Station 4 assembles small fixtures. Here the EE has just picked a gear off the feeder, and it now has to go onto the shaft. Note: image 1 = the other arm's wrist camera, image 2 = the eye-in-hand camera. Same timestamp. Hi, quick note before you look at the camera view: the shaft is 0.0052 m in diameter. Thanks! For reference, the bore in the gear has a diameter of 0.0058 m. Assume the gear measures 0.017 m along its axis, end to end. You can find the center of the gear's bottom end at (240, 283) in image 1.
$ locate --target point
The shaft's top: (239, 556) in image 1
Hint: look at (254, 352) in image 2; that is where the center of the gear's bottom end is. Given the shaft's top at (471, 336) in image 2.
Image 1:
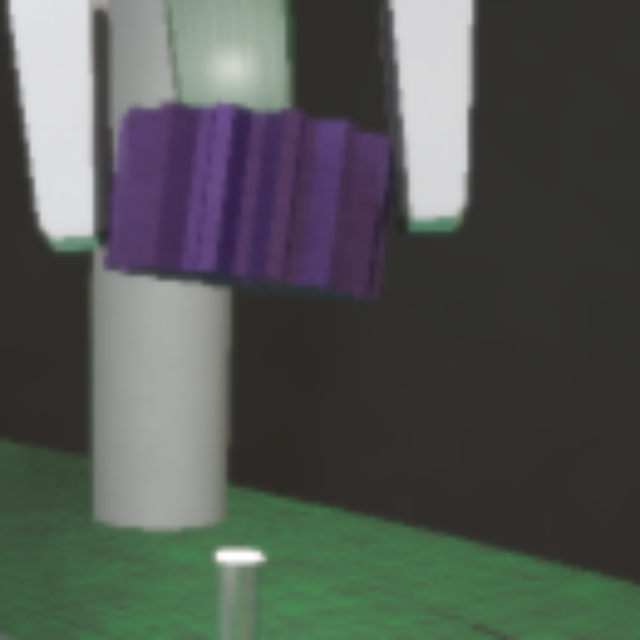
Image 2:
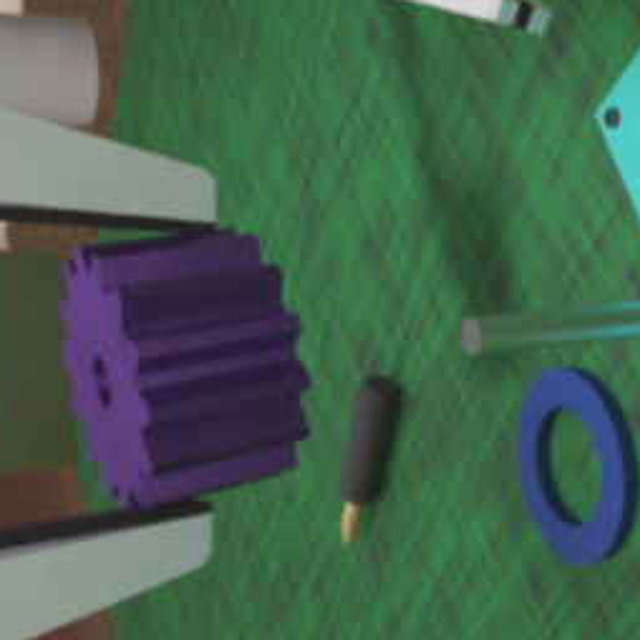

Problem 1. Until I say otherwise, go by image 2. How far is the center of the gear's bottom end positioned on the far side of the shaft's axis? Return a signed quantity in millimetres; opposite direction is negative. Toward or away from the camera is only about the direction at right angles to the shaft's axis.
-2.7
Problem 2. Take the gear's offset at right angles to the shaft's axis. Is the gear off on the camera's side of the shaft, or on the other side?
the camera's side
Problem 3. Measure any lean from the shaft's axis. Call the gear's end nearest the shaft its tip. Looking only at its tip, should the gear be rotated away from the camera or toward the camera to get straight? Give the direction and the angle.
Toward the camera, 4°
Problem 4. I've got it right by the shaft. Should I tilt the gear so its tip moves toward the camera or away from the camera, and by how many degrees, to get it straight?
Tip toward the camera, 4°
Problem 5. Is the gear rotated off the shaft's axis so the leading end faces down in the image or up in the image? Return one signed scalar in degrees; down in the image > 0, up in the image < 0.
-5
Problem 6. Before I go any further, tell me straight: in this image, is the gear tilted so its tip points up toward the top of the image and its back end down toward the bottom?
Yes
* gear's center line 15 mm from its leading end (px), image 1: (256, 149)
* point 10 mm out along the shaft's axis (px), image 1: (241, 466)
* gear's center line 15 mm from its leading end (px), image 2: (122, 377)
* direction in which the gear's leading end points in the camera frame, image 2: [0.76, -0.17, 0.62]
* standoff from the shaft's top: 29.9 mm
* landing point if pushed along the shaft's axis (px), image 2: (480, 331)
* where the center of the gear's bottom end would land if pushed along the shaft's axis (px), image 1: (233, 551)
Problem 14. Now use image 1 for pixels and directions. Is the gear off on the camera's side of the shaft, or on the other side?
the other side
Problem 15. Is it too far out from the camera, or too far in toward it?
Too far out from the camera, 2.7 mm.
